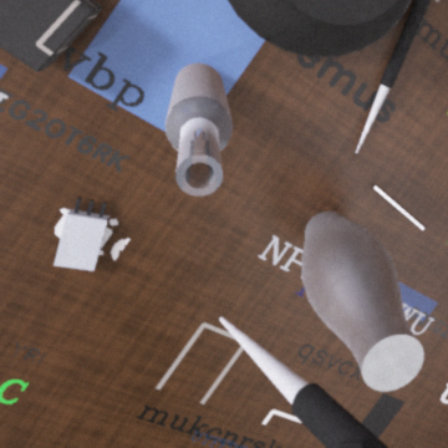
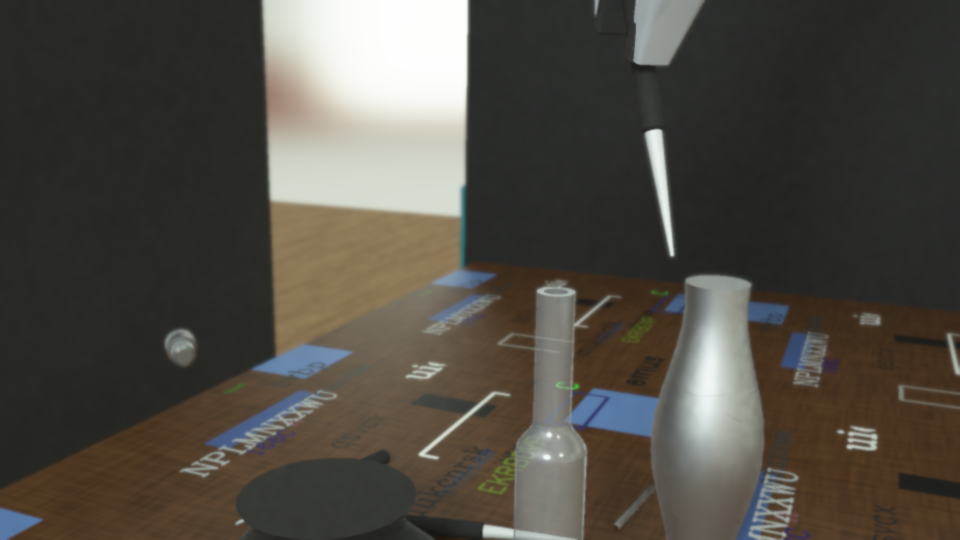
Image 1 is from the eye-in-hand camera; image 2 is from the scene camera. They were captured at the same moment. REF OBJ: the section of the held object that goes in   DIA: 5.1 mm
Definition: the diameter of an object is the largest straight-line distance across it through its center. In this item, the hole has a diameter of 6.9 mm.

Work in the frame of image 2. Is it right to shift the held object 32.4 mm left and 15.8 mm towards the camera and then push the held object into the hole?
No. Tilt the held object's back end 11° right and 21° towards the camera, pivoting on its tip. Then make that move, and guide it straight in.
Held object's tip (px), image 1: [221, 318]
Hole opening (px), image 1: [199, 175]
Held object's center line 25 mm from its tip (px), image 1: [271, 366]
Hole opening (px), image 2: [556, 291]
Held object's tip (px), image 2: [672, 256]
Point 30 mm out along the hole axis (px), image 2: [559, 185]
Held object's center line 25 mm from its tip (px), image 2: [659, 173]
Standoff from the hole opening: 8.4 mm
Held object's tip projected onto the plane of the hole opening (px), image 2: [670, 284]
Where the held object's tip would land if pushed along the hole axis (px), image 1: [220, 300]
